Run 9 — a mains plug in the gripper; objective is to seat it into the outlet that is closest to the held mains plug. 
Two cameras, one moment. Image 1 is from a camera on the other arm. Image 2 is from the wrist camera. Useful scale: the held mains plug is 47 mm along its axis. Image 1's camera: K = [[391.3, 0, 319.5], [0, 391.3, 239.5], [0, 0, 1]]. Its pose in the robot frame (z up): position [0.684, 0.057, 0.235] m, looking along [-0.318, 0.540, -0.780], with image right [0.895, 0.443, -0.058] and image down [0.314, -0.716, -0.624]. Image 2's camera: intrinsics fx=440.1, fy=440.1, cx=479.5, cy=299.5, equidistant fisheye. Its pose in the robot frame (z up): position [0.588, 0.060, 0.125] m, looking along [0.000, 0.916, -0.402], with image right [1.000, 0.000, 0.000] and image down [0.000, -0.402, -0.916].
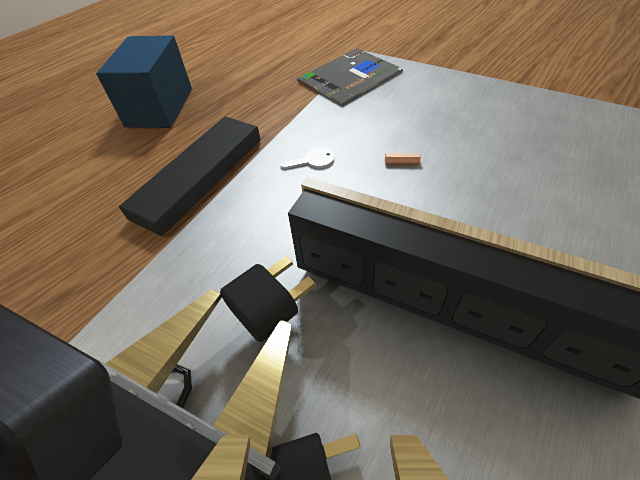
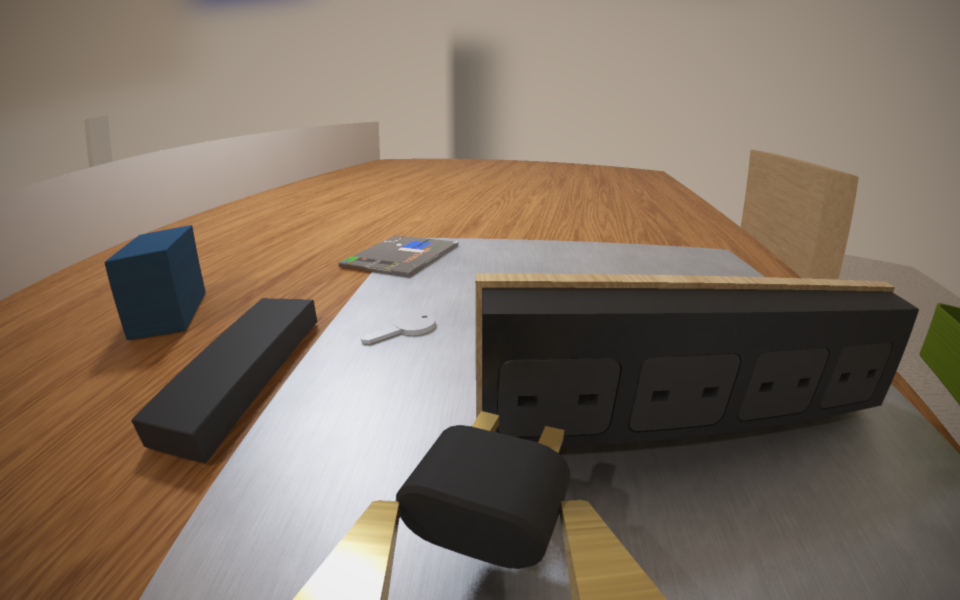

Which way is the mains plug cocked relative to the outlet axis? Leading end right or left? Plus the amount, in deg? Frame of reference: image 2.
21° right
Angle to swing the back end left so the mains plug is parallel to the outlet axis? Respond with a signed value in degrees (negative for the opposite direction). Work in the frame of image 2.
-21
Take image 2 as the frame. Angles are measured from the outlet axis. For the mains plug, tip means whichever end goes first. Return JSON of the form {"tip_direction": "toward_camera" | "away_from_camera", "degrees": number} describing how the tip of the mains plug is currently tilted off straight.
{"tip_direction": "away_from_camera", "degrees": 5}
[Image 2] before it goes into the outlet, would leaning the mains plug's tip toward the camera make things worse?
no
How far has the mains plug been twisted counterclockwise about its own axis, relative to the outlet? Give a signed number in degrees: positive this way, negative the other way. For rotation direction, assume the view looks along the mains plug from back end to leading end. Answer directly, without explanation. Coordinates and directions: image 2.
0
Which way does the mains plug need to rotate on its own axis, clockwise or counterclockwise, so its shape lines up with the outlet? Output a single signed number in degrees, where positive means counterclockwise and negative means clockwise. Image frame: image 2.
0
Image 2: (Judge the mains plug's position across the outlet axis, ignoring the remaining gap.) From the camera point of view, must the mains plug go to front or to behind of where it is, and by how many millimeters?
To behind, 4.1 mm
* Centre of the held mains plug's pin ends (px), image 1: (300, 269)
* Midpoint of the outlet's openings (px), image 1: (331, 261)
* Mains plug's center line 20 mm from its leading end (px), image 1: (275, 288)
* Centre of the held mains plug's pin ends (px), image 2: (522, 424)
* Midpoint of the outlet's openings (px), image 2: (558, 400)
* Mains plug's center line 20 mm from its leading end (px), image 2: (501, 464)
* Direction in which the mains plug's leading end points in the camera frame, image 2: [0.37, -0.37, 0.85]
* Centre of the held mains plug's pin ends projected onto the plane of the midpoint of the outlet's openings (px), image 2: (518, 399)
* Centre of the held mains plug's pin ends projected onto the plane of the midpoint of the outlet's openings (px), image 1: (311, 253)
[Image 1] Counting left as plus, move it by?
-13.6 mm
